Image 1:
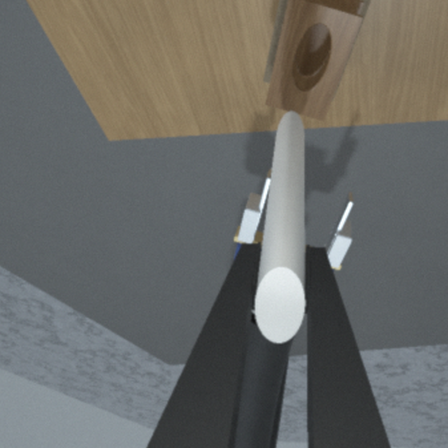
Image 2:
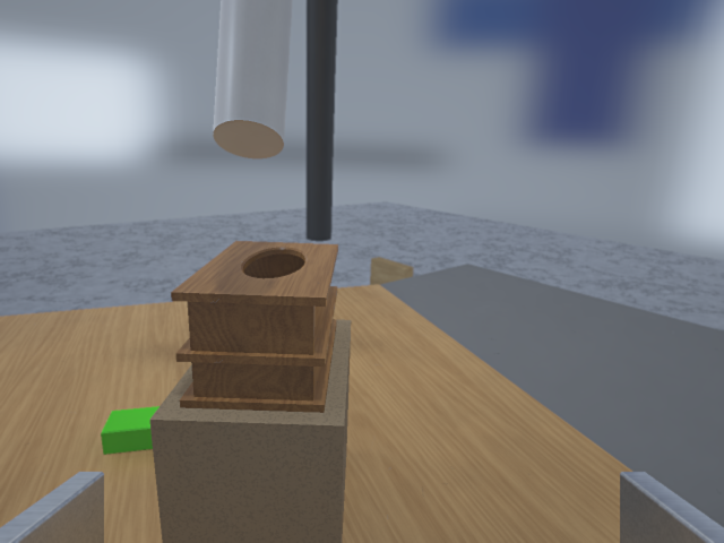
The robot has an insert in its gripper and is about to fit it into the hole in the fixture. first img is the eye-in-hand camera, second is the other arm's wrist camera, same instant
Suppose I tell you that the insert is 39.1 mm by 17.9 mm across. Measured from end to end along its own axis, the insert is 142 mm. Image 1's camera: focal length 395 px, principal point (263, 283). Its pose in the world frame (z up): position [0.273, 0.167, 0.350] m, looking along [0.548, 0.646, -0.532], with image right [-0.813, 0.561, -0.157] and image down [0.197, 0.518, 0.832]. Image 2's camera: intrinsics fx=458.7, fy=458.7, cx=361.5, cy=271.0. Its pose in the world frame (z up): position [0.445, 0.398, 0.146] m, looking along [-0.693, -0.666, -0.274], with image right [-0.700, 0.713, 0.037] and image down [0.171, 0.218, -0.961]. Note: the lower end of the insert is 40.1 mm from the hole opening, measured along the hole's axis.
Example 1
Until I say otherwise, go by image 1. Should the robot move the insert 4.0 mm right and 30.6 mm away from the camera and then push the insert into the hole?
Not yet. That move goes the wrong way. Tilt the insert's back end 3° left and 15° away from the camera, pivoting on its tip. Roll it 12° clockwise, as seen from its back end. Shift the insert 4.0 mm right and 30.6 mm toward the camera. Then slide it straight in.
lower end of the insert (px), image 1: (289, 143)
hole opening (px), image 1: (311, 60)
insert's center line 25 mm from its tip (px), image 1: (288, 161)
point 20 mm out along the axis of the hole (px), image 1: (308, 79)
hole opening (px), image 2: (275, 260)
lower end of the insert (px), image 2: (249, 142)
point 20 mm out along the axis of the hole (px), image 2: (274, 203)
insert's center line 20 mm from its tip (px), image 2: (253, 65)
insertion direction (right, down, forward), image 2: [-0.04, 0.96, 0.27]
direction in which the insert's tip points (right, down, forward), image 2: [-0.06, 1.00, 0.01]
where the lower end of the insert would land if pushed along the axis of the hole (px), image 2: (253, 287)
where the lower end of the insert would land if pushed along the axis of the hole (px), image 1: (297, 105)
